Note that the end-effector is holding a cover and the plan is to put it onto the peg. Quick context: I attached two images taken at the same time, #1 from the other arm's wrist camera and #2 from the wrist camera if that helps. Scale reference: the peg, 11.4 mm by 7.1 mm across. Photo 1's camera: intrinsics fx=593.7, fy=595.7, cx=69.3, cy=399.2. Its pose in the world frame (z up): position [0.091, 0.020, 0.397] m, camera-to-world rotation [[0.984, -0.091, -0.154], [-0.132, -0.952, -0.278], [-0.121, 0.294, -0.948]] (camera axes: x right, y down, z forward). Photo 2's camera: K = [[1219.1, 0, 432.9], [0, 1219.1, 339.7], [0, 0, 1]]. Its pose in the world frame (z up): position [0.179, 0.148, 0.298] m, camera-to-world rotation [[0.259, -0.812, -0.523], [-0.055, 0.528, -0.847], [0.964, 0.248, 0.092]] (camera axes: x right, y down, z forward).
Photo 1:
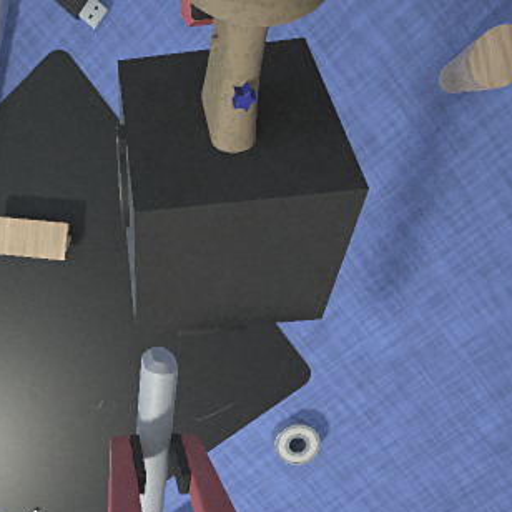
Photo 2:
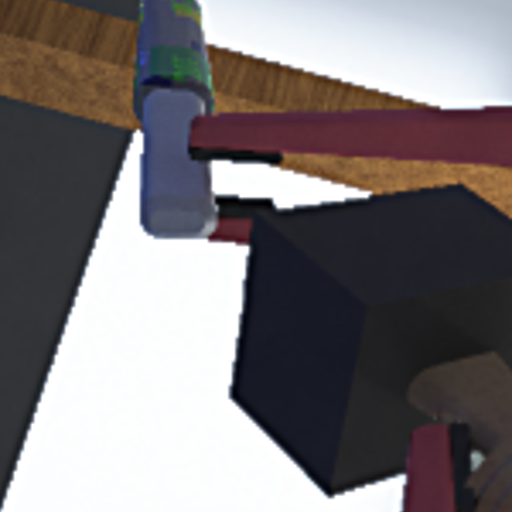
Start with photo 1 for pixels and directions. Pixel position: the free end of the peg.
(160, 354)
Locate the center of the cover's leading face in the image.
(205, 298)
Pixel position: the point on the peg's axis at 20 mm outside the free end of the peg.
(168, 260)
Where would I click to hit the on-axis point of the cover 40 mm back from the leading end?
(233, 67)
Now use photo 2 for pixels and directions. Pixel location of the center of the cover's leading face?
(296, 245)
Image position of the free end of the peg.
(178, 222)
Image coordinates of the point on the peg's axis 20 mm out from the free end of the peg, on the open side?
(179, 275)
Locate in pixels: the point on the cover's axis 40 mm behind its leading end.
(488, 406)
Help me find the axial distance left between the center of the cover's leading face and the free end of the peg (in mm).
17.8 mm
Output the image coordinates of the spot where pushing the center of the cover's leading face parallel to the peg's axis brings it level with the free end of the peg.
(284, 200)
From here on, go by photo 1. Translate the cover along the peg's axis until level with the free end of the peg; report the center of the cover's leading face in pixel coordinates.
(194, 389)
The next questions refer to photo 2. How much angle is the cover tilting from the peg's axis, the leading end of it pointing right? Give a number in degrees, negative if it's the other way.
-26
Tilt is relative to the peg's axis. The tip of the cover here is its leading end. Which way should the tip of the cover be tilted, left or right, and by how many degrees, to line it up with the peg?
Right, 26 degrees
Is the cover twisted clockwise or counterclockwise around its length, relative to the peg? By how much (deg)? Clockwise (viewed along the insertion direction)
Clockwise, 1°
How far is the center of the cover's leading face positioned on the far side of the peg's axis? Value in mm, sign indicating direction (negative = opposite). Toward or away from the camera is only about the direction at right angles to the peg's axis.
-1.1
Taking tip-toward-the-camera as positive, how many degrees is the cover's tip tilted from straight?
14 degrees
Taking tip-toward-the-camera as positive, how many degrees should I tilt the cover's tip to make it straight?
-14 degrees
